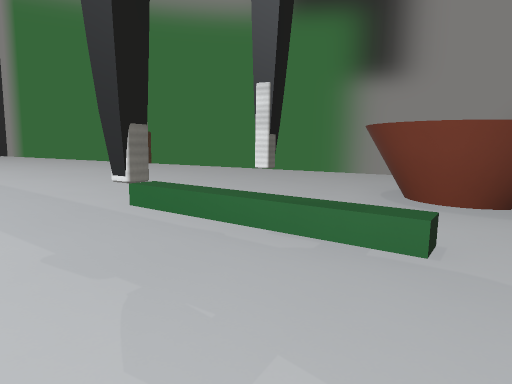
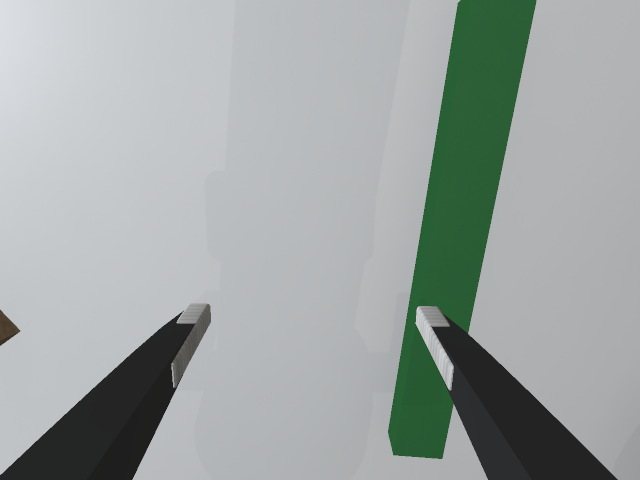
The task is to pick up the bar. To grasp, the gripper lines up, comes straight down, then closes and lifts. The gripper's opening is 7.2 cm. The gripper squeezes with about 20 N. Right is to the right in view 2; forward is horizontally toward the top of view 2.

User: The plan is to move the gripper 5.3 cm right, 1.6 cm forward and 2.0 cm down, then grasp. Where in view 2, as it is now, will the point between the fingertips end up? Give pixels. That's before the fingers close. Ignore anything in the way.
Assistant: (450, 254)

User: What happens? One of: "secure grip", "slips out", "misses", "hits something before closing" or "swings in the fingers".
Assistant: secure grip

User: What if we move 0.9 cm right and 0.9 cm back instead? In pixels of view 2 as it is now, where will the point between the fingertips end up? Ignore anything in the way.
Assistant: (340, 336)

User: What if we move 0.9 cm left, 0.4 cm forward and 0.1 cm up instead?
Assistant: (287, 305)

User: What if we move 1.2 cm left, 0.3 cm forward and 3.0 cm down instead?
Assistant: (285, 276)

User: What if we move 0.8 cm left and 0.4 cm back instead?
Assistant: (291, 323)

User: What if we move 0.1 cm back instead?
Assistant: (313, 317)

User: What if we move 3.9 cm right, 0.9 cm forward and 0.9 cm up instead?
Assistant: (434, 299)
